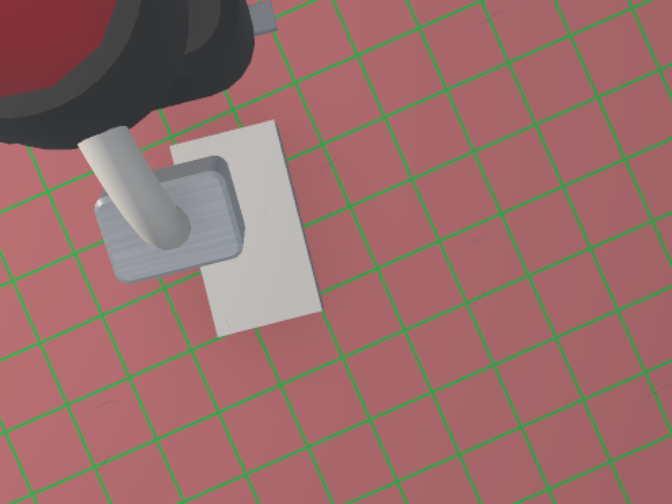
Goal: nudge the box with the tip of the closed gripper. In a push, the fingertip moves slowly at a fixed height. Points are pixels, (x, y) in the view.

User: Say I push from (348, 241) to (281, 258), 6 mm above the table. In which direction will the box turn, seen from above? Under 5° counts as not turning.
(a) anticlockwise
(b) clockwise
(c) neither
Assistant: b

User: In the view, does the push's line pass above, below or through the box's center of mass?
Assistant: Below it

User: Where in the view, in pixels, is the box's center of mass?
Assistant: (248, 228)

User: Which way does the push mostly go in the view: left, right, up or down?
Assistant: left
